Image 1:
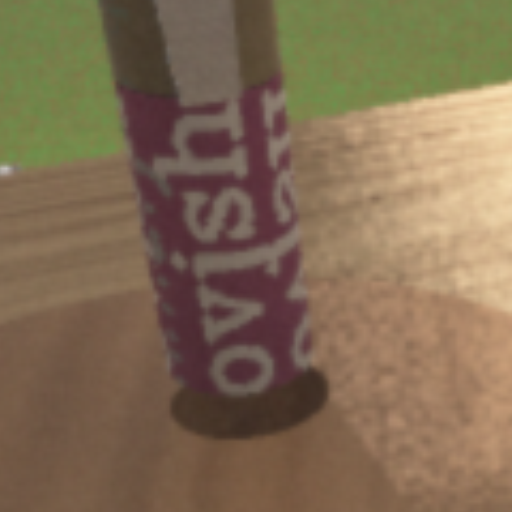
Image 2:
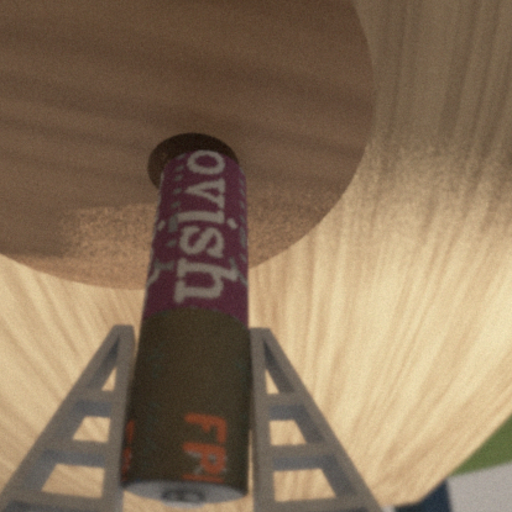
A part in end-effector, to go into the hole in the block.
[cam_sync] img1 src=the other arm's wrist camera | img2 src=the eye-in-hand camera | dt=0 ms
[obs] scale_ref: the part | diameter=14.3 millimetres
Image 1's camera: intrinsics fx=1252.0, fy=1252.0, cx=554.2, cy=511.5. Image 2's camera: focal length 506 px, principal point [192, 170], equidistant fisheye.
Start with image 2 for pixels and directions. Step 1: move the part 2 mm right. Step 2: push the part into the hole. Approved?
Not yet. That move goes the wrong way. Tilt the part's back end 2 deg closer to the camera, pivoting on its tip. Shift the part 2 mm left. Then slide it straight in.
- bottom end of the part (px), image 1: [241, 360]
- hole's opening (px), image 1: [250, 396]
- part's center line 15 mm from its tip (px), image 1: [220, 220]
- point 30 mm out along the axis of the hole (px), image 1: [194, 98]
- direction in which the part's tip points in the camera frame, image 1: [-0.02, 0.80, 0.60]
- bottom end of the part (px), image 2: [203, 181]
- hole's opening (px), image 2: [193, 169]
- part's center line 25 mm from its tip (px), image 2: [195, 310]
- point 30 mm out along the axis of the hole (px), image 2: [186, 318]
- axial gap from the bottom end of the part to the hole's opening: 3 mm
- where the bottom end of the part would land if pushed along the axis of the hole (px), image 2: [203, 169]
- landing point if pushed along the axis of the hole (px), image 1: [246, 388]
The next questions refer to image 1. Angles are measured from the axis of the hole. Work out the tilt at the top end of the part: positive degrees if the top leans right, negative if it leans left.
+2°
